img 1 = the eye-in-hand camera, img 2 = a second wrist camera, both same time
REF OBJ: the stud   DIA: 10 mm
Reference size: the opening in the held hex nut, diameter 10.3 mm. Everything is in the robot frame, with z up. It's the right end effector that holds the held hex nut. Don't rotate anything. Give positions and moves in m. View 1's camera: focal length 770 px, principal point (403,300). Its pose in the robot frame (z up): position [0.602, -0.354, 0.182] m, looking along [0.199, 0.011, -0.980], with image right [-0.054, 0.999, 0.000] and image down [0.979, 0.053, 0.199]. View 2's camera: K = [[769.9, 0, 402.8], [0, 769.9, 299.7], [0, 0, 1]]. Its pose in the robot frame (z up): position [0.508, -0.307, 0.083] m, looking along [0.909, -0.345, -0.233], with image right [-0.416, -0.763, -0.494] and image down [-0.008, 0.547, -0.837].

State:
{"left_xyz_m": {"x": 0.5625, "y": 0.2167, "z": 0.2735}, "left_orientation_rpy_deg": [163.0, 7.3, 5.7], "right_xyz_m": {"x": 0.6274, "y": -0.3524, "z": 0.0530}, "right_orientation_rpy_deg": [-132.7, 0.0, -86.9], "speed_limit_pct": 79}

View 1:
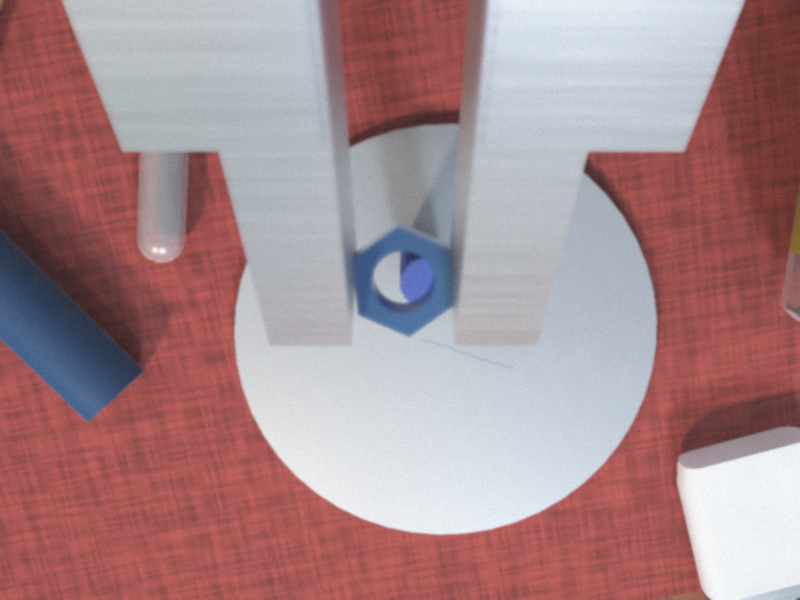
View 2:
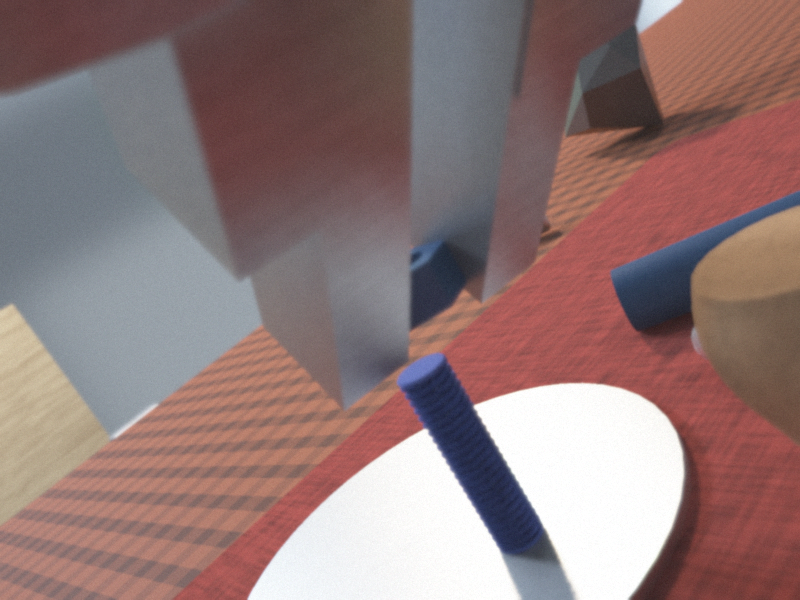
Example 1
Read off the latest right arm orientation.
[-132.7, 0.0, -86.9]
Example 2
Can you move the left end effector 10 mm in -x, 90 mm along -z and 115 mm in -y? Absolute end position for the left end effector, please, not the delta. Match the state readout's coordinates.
{"x": 0.5525, "y": 0.1017, "z": 0.1835}
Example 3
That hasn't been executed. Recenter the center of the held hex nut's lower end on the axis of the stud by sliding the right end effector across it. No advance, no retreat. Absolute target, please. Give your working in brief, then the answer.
Now at {"x": 0.6274, "y": -0.3524, "z": 0.0530}
Move by {"x": 0.0029, "y": 0.0044, "z": 0.0000}
x: 0.6274 + 0.0029 = 0.6303
y: -0.3524 + 0.0044 = -0.3480
z: 0.0530 + 0.0000 = 0.0530
Answer: {"x": 0.6303, "y": -0.3480, "z": 0.0530}
